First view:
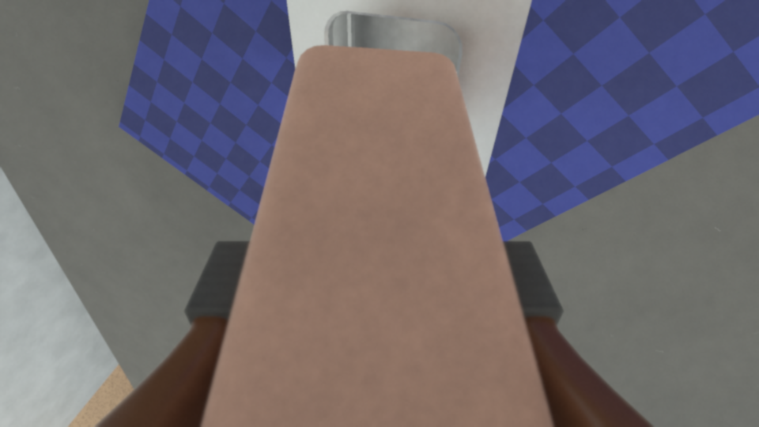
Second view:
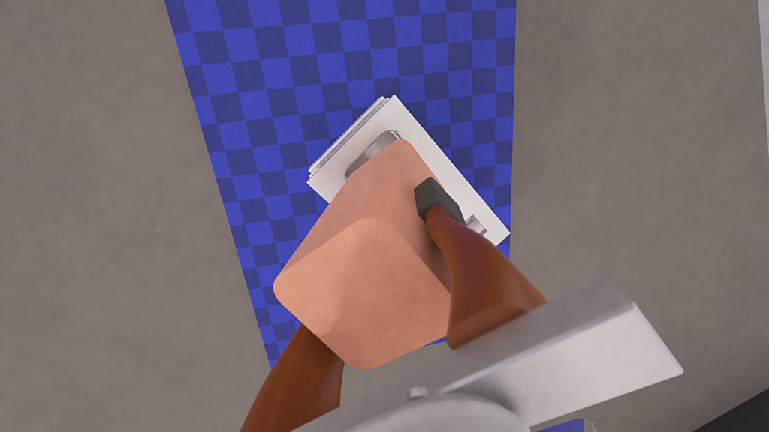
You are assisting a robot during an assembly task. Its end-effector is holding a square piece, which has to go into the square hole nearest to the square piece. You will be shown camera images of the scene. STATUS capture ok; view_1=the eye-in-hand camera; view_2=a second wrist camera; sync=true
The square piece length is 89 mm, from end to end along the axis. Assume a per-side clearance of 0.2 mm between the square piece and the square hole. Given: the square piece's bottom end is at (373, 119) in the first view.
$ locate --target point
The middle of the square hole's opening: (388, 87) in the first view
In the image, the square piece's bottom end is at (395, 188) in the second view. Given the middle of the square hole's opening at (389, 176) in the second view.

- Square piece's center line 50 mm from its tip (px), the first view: (373, 267)
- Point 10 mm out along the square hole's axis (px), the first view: (379, 100)
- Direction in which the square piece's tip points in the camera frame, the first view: [0.00, -0.75, 0.66]
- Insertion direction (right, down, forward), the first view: [0.30, -0.65, 0.70]
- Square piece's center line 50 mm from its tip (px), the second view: (384, 234)
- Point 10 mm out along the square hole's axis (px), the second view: (392, 179)
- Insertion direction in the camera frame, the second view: [-0.16, -0.30, 0.94]
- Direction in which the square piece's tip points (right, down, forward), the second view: [0.12, -0.43, 0.89]
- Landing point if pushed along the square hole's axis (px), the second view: (388, 180)
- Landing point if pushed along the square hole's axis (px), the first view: (394, 84)

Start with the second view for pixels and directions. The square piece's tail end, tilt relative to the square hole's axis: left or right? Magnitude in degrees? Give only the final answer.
Left, 16°

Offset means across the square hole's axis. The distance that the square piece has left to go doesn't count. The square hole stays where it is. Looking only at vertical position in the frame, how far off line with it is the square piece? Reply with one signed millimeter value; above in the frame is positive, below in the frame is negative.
-2 mm

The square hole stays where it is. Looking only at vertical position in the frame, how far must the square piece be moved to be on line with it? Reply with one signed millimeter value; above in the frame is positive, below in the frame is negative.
+2 mm

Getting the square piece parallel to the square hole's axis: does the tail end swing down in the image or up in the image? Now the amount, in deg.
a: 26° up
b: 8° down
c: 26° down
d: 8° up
d

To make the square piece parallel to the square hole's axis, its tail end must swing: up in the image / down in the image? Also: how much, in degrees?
Up, 8°

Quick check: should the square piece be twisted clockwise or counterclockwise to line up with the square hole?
counterclockwise

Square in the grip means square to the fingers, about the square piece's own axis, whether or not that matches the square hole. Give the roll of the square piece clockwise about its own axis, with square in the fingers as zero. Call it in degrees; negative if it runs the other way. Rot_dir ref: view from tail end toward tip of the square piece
4

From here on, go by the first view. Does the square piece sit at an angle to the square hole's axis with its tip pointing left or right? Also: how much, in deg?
Left, 17°

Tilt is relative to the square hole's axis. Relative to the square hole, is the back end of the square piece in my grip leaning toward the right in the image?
Yes
